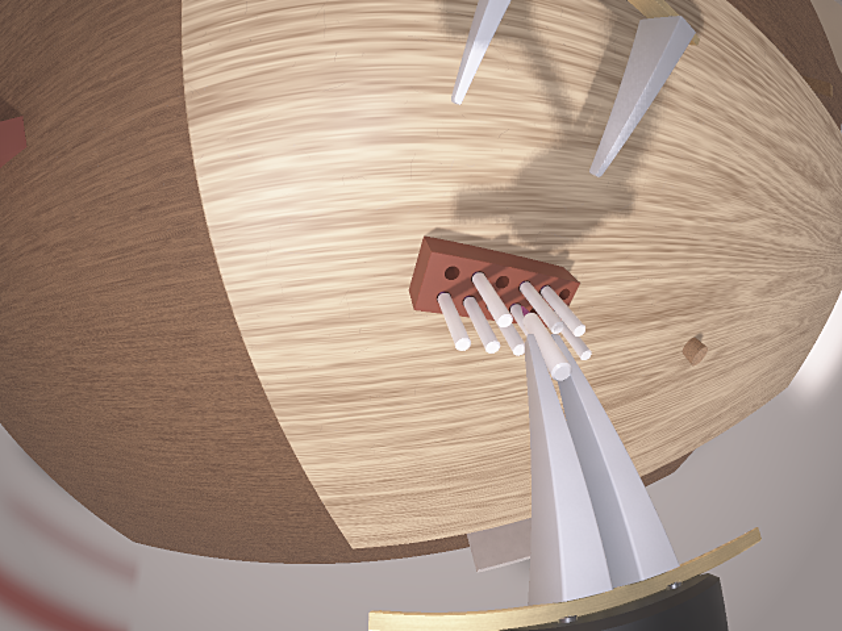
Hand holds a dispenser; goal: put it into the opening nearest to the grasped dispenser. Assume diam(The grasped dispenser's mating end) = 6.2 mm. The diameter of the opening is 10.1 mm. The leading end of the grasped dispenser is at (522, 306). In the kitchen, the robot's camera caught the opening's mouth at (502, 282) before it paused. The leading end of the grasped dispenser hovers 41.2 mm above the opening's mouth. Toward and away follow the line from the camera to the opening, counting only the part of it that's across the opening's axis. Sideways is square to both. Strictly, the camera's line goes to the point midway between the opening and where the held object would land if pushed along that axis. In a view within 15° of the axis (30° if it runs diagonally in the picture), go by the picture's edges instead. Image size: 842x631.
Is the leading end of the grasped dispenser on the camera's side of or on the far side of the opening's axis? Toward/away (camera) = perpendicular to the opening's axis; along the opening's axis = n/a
Camera's side
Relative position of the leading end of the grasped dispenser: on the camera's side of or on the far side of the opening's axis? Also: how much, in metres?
Camera's side, 0.0087 m
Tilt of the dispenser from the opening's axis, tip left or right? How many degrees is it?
Right, 2 deg
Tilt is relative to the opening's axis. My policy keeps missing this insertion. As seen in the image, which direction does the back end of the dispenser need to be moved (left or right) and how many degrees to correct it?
Right, 2 degrees
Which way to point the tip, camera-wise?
Toward the camera.
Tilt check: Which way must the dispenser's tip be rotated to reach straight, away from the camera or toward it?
The tip must be rotated 15° toward the camera.
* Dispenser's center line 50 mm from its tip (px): (549, 351)
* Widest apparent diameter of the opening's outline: 15 px
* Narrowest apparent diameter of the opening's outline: 12 px
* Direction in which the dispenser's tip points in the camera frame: [0.03, -0.41, 0.91]
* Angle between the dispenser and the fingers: 16 deg
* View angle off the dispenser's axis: 27 deg
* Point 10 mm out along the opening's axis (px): (507, 289)
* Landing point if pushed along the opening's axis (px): (497, 273)
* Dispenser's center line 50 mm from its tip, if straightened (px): (563, 366)
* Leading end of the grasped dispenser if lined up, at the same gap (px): (527, 316)
